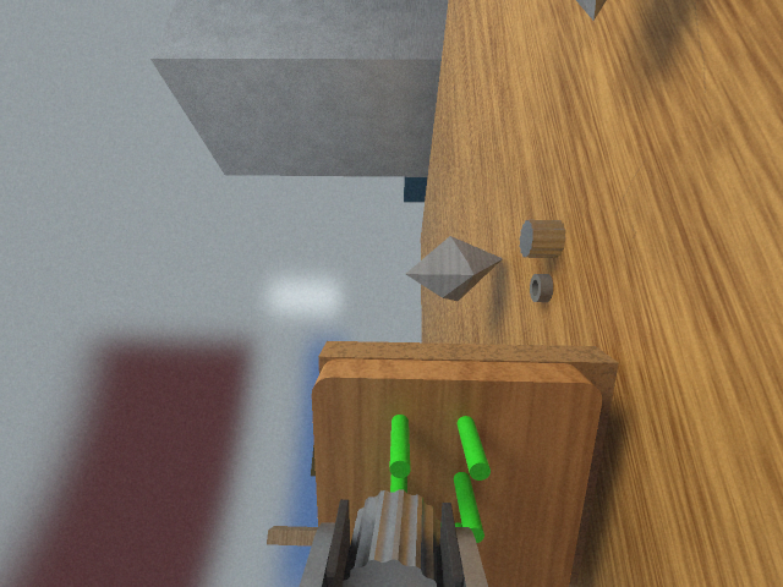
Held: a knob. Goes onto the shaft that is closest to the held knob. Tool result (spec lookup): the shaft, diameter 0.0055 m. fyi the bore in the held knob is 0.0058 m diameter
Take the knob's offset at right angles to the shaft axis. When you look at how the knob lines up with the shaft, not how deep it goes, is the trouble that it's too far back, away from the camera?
No
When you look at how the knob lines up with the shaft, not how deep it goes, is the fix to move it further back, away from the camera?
Yes
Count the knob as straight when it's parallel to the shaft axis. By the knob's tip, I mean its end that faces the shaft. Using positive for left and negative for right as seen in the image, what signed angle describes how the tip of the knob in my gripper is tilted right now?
-4°
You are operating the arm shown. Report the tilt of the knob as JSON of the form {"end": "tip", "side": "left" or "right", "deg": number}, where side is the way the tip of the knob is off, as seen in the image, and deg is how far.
{"end": "tip", "side": "right", "deg": 4}
